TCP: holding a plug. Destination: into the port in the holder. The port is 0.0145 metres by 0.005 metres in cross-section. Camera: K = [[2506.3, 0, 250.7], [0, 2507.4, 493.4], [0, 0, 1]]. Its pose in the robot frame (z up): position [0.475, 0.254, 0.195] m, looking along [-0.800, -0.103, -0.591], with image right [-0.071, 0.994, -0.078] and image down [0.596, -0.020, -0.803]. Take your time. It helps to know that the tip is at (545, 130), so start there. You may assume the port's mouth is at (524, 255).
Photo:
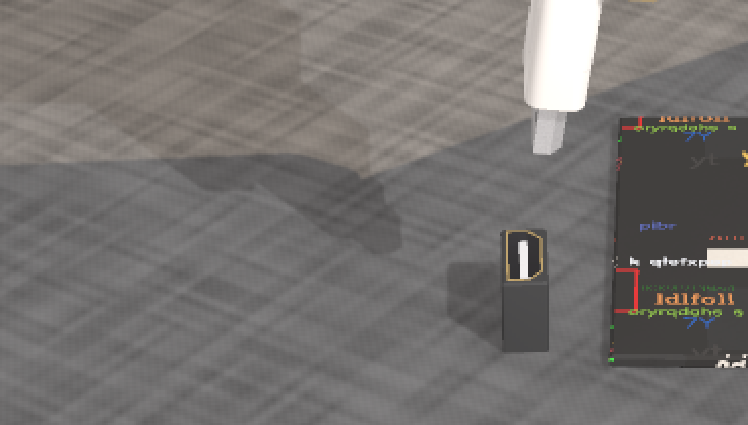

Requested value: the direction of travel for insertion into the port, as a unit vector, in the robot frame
[0.00, 0.00, -1.00]
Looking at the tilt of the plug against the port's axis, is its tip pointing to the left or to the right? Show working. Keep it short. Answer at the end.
Tip at (545, 130)
20 mm back along its center line: (563, 16)
If it were straight, that would be at (544, 11)
The difference has a component of 18.4 px to the right
At about 6.76 px/mm, that's 18.4 / 6.76 = 2.7 mm
Its top leans asin(2.7 / 20) = 8° that way, so its tip points to the left
Answer: left
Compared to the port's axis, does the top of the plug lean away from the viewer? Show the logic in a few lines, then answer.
Tip at (545, 130)
20 mm back along its center line: (563, 16)
If it were straight, that would be at (544, 11)
The difference has a component of 4.4 px toward the viewer
At about 2.98 px/mm, that's 4.4 / 2.98 = 1.5 mm
Its top leans asin(1.5 / 20) = 4° that way, so its tip points away from the viewer
Answer: no
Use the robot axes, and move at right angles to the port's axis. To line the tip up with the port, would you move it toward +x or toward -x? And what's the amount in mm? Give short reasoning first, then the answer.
Move to the right ≈ -3.7 mm, along [0.01, 1.00, 0.00]
Move away from the viewer ≈ 2.7 mm, along [-1.00, 0.01, 0.00]
x: -3.7 × 0.01 + 2.7 × -1.0 = -2.7 mm
Answer: 2.7 mm -x
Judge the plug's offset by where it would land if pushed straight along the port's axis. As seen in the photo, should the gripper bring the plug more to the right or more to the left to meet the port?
It should bring it more to the left.
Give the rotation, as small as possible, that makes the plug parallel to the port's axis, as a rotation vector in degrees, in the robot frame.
[8, -4, 0]
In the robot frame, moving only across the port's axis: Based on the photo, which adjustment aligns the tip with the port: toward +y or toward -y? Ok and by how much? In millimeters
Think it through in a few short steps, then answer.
Move to the right ≈ -3.7 mm, along [0.01, 1.00, 0.00]
Move away from the viewer ≈ 2.7 mm, along [-1.00, 0.01, 0.00]
y: -3.7 × 1.0 + 2.7 × 0.01 = -3.7 mm
Answer: 3.7 mm -y
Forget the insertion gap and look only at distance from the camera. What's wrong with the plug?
Too close to the camera.
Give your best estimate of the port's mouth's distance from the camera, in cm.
40.7 cm
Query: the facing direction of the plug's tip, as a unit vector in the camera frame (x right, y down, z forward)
[-0.05, 0.75, 0.66]
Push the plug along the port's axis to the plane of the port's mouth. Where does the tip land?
(547, 263)
